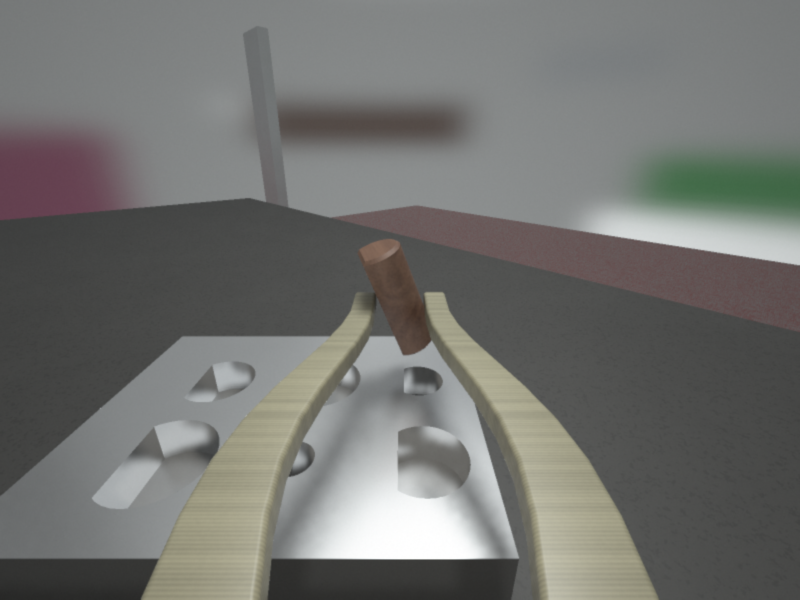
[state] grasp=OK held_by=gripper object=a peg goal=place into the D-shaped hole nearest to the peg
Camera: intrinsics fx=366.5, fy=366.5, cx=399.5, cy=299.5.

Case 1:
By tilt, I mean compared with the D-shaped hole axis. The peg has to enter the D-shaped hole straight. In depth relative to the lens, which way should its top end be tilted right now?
Away from the lens
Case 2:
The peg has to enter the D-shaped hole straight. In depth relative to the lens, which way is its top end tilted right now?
Toward the lens
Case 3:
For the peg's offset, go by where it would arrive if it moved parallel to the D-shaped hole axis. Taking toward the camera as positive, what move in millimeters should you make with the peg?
4.7 mm
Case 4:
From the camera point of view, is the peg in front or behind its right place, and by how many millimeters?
Behind, 4.7 mm
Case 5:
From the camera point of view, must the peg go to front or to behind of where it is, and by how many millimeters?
To front, 4.7 mm
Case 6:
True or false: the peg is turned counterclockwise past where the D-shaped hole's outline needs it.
True
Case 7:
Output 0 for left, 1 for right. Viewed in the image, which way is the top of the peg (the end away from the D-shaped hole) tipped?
0
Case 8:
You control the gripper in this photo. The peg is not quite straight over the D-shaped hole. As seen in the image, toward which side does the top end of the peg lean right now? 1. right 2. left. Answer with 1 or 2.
2
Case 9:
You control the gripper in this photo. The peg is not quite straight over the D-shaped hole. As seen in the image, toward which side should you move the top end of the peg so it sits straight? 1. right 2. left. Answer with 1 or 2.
1
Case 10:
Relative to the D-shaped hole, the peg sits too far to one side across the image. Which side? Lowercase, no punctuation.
left
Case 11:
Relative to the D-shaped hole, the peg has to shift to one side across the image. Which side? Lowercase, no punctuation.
right
